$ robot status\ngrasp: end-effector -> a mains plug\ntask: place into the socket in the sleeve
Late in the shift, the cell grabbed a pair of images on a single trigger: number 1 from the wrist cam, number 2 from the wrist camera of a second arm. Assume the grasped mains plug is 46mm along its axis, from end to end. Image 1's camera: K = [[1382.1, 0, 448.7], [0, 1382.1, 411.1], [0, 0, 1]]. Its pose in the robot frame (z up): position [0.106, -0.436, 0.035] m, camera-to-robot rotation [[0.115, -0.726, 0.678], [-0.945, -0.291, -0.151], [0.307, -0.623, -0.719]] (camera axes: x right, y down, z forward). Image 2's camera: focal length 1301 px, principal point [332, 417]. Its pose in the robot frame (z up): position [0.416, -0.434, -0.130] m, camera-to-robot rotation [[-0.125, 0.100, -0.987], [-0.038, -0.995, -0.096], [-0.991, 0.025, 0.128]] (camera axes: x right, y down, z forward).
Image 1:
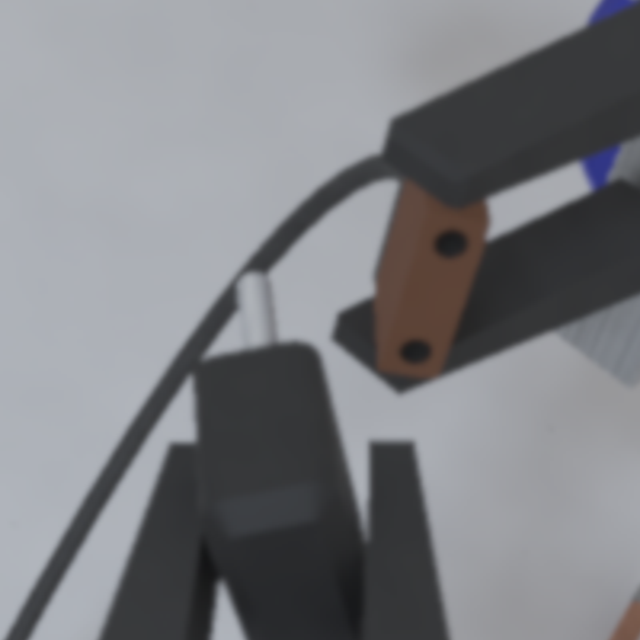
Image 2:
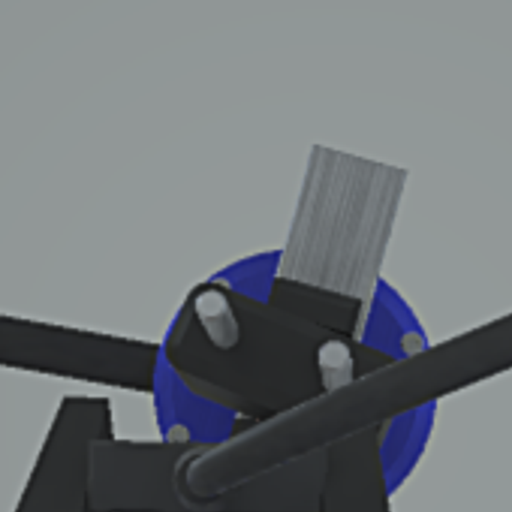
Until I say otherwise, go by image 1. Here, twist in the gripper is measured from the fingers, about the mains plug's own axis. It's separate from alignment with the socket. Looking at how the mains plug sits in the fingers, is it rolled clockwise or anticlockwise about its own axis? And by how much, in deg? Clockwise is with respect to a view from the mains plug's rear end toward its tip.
7 deg anticlockwise
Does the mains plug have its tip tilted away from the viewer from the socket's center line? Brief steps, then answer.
If it were straight, the mains plug would be seen about 39° from end-on
It's seen about 43° from end-on
Its rear end leans 43 - 39 = 4° away from the viewer, so its tip points toward the viewer
So: no
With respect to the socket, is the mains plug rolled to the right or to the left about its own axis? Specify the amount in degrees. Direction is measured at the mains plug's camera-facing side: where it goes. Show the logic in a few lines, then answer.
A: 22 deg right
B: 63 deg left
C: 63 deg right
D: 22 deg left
Across its tip, its midline runs from [253, 339] to [284, 333]
Matched to the socket, that would run from [253, 335] to [284, 337]
So it's rolled about 22° to the left
So: D
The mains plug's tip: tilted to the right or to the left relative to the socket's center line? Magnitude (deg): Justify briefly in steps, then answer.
Tip at [269, 336]
30 mm back along its center line: [288, 507]
If it were straight, that would be at [263, 497]
The difference has a component of 24.4 px to the right
At about 8.54 px/mm, that's 24.4 / 8.54 = 2.9 mm
Its rear end leans asin(2.9 / 30) = 6° that way, so its tip points to the left
So: 6 deg left
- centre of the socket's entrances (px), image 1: [432, 299]
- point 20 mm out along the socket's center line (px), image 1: [442, 396]
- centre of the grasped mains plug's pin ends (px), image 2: [272, 330]
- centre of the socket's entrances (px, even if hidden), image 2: [222, 481]
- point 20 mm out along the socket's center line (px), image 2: [232, 482]
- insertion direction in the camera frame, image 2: [0.01, -0.06, -1.00]
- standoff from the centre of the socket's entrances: 6.2 mm
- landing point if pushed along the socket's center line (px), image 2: [270, 324]
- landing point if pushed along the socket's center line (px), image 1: [270, 307]
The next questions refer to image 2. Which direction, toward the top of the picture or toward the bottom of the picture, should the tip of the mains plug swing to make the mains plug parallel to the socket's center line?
down
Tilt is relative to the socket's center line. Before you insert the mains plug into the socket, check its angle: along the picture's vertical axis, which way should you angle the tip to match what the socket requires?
Down
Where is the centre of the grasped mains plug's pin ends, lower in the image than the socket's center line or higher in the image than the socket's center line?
higher
